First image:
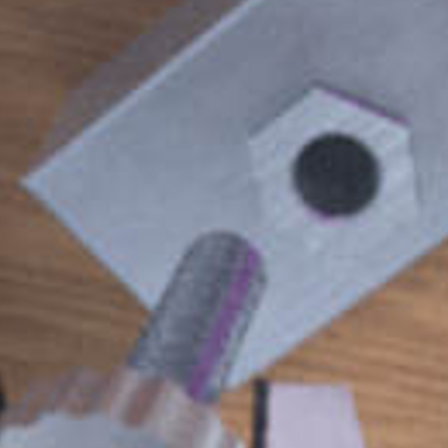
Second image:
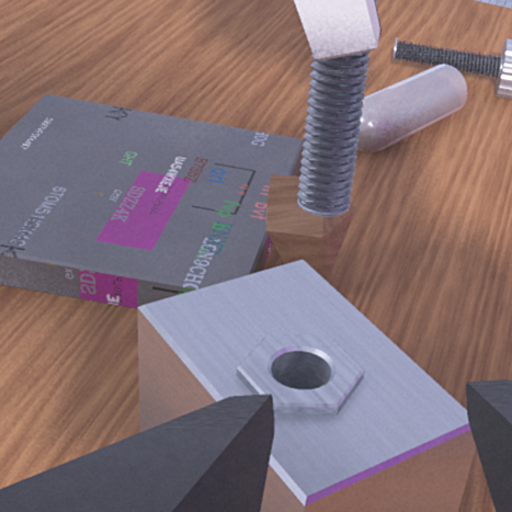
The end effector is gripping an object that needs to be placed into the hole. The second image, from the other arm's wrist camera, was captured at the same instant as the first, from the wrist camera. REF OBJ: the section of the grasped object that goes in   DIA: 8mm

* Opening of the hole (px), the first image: [335, 178]
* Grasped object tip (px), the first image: [225, 268]
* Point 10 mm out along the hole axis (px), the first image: [332, 215]
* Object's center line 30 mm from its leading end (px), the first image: [148, 433]
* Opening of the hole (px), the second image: [301, 367]
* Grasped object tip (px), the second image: [323, 206]
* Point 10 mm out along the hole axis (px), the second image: [307, 315]
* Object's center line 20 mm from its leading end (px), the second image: [339, 73]
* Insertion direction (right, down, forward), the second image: [-0.15, 0.79, 0.60]
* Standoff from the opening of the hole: 23.5 mm
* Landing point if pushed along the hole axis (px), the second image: [308, 330]
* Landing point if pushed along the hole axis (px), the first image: [247, 174]

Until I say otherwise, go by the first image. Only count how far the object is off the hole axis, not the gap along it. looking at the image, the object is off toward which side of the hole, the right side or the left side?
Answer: the left side

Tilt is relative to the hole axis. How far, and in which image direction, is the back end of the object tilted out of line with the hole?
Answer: 6° to the left

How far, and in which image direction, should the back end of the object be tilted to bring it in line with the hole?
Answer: 6° to the right
